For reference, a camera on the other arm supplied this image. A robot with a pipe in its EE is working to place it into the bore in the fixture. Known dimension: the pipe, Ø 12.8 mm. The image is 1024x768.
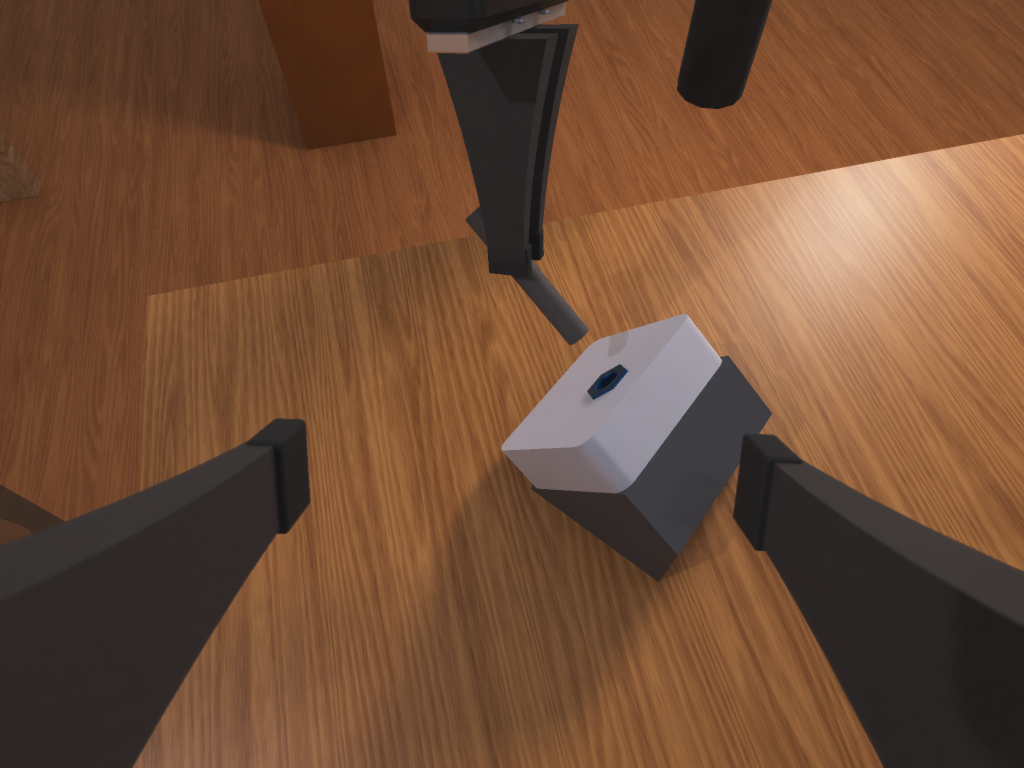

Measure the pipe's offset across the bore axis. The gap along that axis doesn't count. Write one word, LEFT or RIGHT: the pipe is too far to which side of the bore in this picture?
RIGHT

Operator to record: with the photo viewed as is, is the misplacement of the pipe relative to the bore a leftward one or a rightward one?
Rightward
